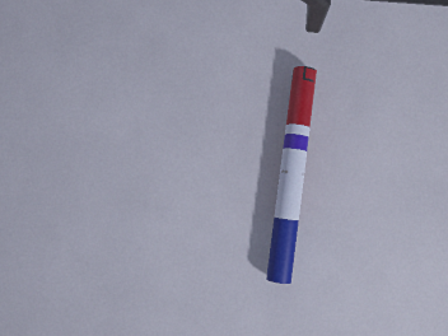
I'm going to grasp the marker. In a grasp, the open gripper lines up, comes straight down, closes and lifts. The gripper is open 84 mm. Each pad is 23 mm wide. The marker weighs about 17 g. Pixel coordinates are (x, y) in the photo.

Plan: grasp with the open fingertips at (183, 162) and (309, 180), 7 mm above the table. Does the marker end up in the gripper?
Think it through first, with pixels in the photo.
Way in: clear.
The fingers overlap it by 10 mm from their tips.
Width at the pads: 15 mm
Once gripped, the pads press on it head-on.
Weight: about 17 g
Center of mass: (292, 173), 3 mm horizontally from the middle of where it's gripped
The pads can hold that.
Answer: Yes
